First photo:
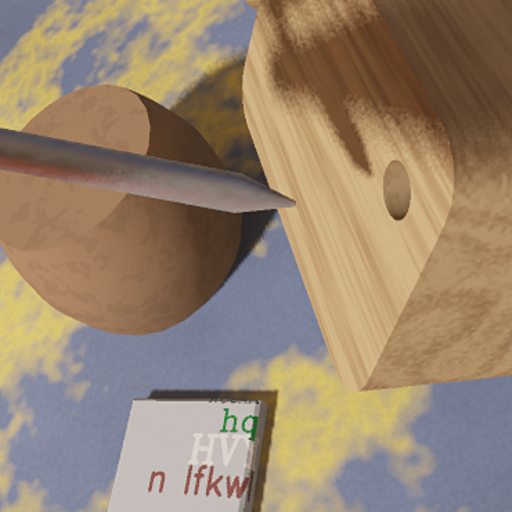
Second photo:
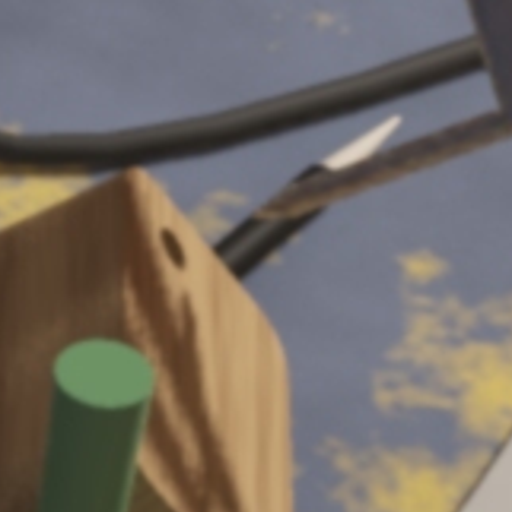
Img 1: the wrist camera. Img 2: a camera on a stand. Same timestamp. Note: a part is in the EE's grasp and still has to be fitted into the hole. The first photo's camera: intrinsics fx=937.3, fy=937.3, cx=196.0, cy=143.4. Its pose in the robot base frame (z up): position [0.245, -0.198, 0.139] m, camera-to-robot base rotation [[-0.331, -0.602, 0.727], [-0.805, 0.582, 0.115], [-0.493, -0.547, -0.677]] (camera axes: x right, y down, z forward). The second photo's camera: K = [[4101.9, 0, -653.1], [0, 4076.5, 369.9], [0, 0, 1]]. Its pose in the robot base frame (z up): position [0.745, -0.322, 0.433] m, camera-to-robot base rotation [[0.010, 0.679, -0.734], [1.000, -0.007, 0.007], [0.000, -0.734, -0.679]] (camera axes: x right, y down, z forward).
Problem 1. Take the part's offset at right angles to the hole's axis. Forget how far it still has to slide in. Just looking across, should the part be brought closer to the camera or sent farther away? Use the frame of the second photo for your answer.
closer

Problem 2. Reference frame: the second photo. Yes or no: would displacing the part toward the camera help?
Yes

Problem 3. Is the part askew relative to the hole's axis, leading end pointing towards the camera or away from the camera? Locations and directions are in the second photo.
away

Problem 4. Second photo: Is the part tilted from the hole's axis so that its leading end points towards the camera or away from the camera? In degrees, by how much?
13° away

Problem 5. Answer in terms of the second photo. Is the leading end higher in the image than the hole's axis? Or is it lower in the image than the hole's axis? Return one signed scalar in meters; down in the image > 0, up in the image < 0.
0.0004

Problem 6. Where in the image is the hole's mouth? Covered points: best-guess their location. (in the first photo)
x=396, y=190

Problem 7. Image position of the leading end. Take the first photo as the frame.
x=295, y=203

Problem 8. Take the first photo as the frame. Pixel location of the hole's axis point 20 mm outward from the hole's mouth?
x=225, y=197

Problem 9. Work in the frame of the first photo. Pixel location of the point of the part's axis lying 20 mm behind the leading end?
x=115, y=170

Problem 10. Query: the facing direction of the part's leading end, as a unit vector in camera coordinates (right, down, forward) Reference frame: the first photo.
[0.97, 0.19, 0.14]

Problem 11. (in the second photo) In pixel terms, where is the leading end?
x=252, y=215

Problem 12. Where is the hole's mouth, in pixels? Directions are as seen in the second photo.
x=173, y=249

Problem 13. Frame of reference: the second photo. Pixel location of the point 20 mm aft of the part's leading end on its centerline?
x=372, y=171

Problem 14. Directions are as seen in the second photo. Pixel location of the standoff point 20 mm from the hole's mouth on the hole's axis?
x=299, y=191

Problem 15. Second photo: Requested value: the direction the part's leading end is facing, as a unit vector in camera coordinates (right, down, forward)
[-0.66, 0.27, 0.70]

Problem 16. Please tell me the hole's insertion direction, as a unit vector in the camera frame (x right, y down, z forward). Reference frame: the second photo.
[-0.77, 0.39, 0.51]

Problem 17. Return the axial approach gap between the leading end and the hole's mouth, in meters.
0.0121

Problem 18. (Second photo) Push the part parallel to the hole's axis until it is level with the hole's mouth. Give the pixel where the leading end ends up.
x=176, y=250

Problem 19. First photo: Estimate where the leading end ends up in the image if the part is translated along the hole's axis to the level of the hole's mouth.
x=396, y=199
